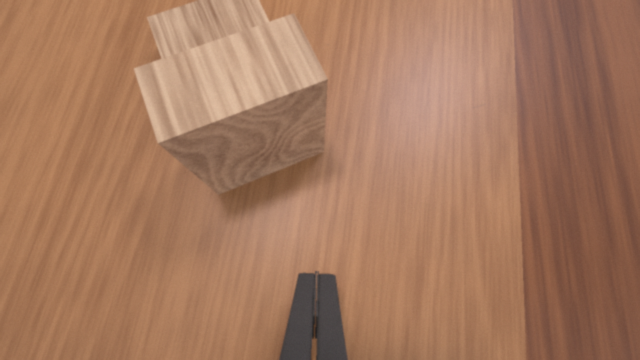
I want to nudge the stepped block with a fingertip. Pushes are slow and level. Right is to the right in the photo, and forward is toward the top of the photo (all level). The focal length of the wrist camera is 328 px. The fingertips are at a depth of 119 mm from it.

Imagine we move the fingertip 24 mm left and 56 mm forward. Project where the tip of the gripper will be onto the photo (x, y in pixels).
(258, 140)

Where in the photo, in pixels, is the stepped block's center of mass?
(238, 92)

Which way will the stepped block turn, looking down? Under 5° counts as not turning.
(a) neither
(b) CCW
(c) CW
a
